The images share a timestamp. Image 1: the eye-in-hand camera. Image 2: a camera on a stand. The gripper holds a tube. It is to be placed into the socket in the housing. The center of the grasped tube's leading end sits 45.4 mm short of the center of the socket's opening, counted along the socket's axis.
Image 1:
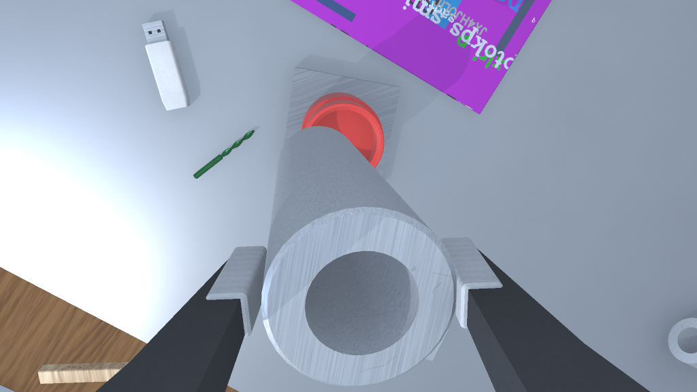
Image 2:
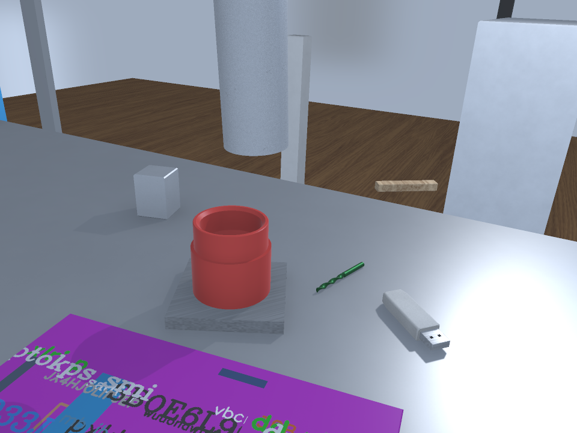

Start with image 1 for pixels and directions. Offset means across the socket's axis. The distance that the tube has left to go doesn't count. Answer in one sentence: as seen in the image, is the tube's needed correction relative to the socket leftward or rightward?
Its needed correction is rightward.

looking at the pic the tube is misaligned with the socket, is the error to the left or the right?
to the left
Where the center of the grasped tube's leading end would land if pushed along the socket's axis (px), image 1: [317, 147]
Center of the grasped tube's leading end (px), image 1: [318, 166]
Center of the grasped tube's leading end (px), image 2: [256, 145]
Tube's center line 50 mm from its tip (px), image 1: [327, 194]
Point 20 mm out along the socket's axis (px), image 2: [230, 188]
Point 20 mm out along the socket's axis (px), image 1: [346, 151]
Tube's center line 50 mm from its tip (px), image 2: [252, 52]
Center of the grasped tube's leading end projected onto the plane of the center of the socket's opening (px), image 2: [255, 218]
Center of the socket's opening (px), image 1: [344, 144]

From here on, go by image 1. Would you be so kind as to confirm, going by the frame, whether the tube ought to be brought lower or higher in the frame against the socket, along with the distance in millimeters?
Higher, 1.4 mm

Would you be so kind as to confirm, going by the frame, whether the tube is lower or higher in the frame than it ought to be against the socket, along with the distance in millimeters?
Lower, 1.4 mm

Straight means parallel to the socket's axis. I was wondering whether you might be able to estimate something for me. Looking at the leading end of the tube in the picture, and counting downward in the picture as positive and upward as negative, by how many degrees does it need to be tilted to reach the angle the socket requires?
-2°
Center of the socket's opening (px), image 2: [230, 219]

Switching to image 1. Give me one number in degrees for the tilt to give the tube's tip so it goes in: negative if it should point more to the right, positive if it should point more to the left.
-3°
